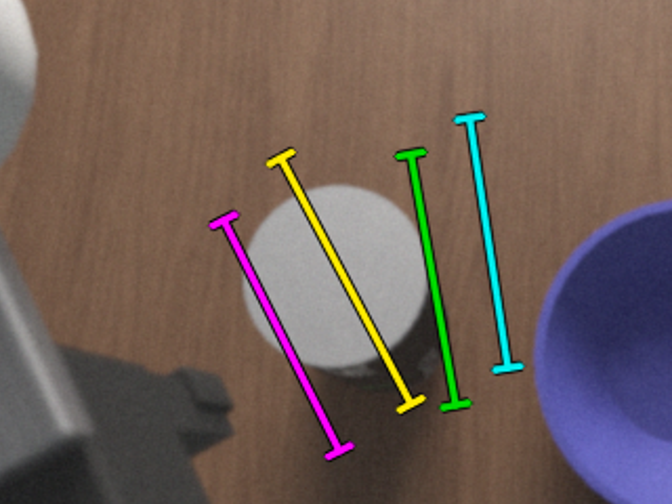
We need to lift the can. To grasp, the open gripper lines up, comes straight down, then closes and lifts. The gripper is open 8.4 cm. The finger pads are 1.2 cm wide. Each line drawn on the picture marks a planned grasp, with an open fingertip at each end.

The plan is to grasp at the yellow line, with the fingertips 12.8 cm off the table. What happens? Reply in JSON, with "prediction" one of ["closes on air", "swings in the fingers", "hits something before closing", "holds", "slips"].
{"prediction": "holds"}
